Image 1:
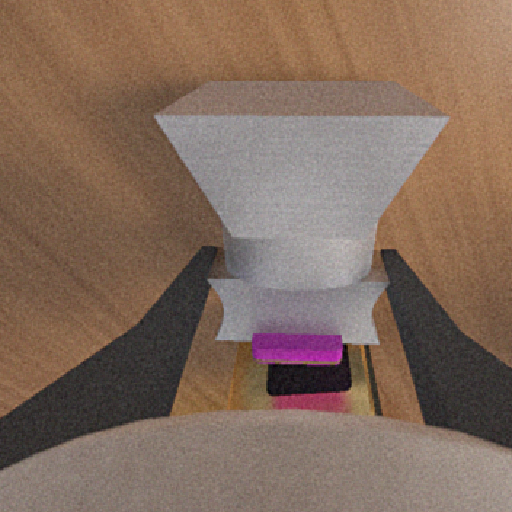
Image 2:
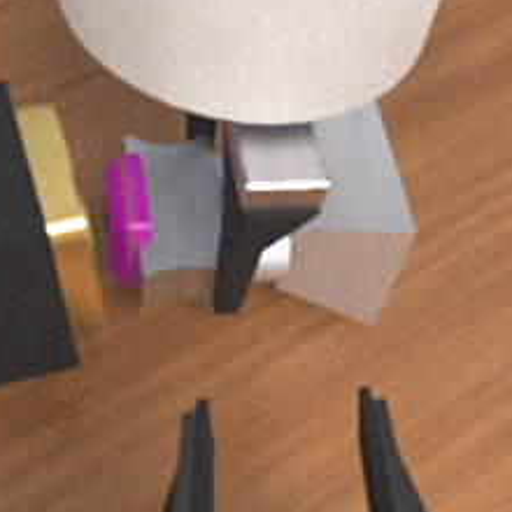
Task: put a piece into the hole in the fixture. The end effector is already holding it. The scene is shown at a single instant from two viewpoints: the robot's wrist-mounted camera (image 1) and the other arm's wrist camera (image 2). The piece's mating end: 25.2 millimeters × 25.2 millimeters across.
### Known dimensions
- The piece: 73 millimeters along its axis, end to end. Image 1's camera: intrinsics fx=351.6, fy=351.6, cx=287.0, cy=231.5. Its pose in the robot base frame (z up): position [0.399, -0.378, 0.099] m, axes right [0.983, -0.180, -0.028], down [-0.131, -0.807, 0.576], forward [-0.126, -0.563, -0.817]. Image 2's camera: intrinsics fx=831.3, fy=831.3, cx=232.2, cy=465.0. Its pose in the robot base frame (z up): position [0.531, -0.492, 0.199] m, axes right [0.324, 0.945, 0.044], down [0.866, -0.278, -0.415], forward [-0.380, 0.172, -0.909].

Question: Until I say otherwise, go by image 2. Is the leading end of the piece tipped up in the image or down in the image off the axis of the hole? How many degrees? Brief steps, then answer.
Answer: Leading end at [107, 223]
50 mm back along its center line: [293, 215]
If it were straight, that would be at [288, 184]
The difference has a component of 31.6 px down in the image
At about 3.85 px/mm, that's 31.6 / 3.85 = 8.2 mm
Its rear end leans asin(8.2 / 50) = 9° that way, so its leading end points up in the image
So: up, 9 degrees

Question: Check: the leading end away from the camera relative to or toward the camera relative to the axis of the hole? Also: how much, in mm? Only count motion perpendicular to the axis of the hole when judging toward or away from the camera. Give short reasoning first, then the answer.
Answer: Image 2: leading end at [107, 223], hole at [83, 231]
Image 1: leading end at [296, 338], hole at [307, 355]
Let g be the gap along the axis, d the offset away from image 2's camera, and s the offset downward in image 2
s ≈ -0.8 mm
In image 2 it looks 6.5 mm out along the axis: 1.0 g - 0.06 d = 6.5
In image 1 it looks 5.7 mm out along the axis: 0.59 g + 0.69 d + 0.43 s = 5.7
Solving: g = 6.7 mm, d = 3.0 mm
So: away, 3.0 mm
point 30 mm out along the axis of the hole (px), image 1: [294, 288]
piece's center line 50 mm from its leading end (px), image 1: [299, 193]
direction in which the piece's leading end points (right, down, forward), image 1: [0.00, 0.86, 0.51]
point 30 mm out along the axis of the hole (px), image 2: [196, 207]
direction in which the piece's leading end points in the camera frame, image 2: [-0.98, 0.09, -0.17]
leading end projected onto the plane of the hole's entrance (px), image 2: [82, 228]
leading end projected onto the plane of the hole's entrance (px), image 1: [299, 351]

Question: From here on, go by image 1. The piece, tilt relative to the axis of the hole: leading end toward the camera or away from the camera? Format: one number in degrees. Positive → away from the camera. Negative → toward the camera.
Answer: -3
